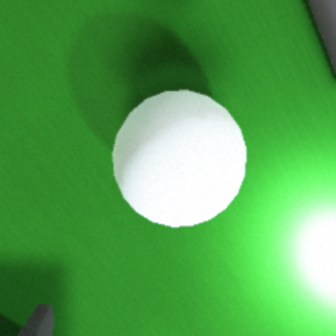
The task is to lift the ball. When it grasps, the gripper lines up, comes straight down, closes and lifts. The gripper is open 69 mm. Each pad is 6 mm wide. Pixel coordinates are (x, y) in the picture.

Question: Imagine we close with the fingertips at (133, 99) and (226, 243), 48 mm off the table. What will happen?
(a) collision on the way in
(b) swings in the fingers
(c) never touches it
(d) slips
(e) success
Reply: d
